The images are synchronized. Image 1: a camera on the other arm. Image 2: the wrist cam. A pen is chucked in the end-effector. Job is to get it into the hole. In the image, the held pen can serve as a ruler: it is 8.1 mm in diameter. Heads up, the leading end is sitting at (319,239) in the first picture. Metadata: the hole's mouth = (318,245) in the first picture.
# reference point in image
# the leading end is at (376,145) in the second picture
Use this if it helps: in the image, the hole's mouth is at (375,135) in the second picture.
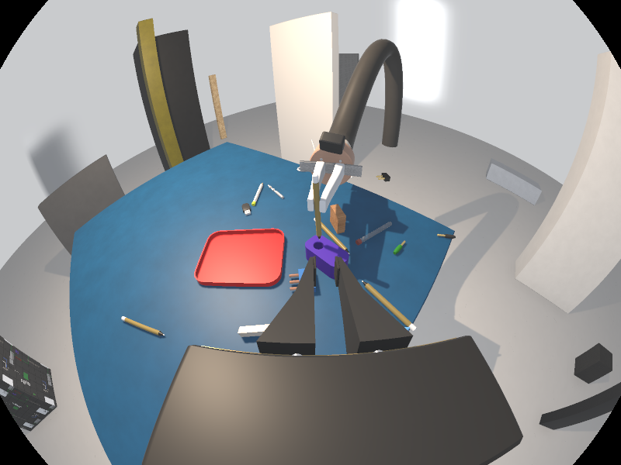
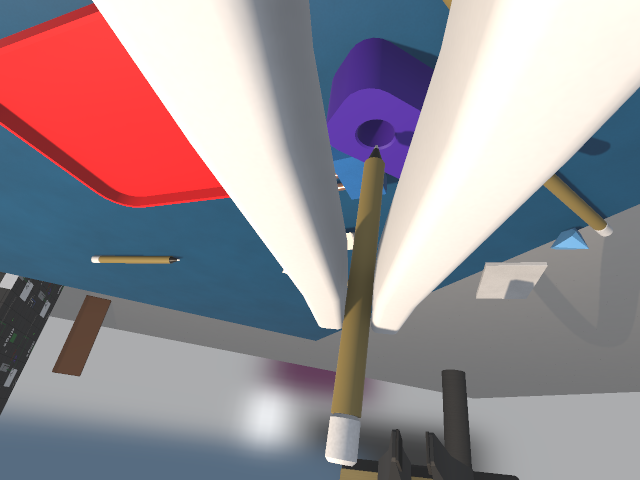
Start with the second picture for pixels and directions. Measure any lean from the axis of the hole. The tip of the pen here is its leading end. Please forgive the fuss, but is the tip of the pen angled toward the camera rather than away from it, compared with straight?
No
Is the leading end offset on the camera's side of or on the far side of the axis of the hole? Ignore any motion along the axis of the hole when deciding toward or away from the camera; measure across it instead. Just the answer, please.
camera's side
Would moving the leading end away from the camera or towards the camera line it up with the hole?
away
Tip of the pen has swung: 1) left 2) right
2
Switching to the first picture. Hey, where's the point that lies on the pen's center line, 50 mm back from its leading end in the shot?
(317,213)
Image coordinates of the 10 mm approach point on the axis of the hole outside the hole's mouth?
(318,240)
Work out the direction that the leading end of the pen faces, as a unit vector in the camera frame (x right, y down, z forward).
[0.07, 0.75, 0.65]
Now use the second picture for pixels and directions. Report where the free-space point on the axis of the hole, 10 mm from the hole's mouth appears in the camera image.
(374,153)
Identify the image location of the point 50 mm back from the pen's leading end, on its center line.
(364,252)
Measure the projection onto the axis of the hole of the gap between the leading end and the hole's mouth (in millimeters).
9 mm
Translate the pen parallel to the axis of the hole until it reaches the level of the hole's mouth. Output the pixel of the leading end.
(377,129)
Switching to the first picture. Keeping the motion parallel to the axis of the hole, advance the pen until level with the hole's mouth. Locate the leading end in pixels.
(319,243)
